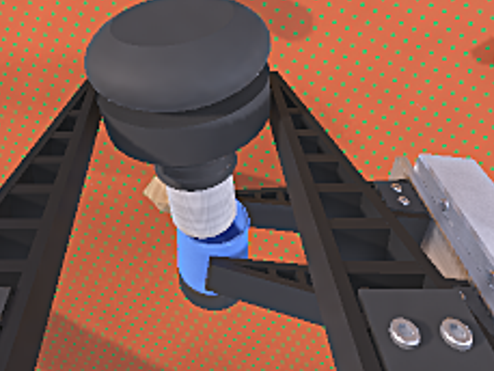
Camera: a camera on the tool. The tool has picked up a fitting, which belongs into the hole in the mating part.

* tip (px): [204, 212]
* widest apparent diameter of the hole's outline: 65 px
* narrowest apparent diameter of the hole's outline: 51 px
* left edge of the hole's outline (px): [180, 215]
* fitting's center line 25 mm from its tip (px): [194, 156]
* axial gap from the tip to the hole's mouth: 12.7 mm
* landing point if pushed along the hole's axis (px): [204, 238]
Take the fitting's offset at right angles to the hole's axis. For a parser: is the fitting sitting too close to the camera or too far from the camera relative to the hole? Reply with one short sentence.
It is too close to the camera.
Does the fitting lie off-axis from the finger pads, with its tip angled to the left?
no
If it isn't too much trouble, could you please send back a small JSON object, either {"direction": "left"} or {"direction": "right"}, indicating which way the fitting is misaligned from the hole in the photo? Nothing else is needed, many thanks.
{"direction": "left"}
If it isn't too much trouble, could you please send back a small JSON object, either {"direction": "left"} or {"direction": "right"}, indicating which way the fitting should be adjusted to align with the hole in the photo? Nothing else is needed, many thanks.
{"direction": "right"}
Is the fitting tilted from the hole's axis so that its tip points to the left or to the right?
right
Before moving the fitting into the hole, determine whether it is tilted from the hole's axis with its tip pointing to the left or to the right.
right
